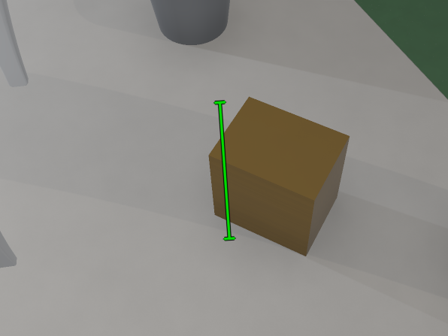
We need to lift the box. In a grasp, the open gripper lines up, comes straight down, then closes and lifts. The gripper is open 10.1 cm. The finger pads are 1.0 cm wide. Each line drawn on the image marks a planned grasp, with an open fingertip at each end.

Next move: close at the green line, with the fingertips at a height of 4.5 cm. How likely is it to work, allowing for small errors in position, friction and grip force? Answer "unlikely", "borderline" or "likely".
unlikely
